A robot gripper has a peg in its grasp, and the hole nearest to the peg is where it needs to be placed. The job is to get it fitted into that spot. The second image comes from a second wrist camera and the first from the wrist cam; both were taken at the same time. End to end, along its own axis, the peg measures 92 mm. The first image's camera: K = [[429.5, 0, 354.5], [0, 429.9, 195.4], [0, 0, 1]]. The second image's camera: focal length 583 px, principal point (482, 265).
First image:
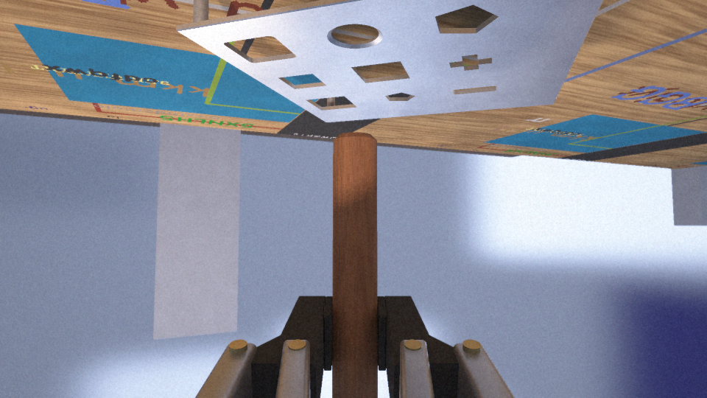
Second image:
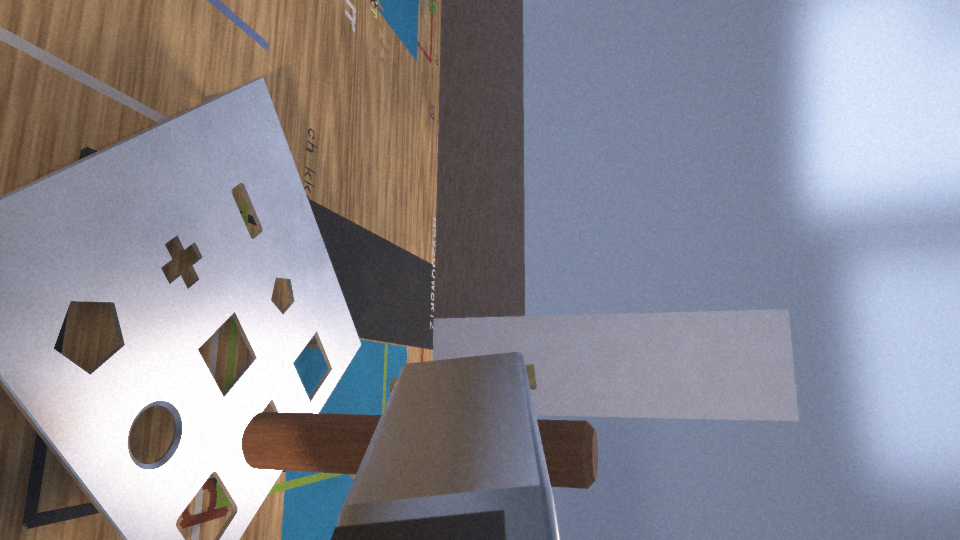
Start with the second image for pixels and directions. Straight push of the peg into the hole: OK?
Yes. It's lined up and straight, so push it straight in.
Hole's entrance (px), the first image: (355, 37)
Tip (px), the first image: (355, 135)
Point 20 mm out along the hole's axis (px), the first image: (355, 93)
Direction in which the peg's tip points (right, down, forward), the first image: [0.00, -1.00, 0.07]
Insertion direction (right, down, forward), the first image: [0.00, -1.00, 0.07]
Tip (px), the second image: (255, 439)
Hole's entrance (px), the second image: (156, 434)
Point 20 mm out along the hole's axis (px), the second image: (212, 436)
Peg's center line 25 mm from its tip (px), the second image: (335, 443)
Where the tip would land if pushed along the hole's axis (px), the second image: (155, 435)
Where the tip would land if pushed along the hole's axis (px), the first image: (355, 36)
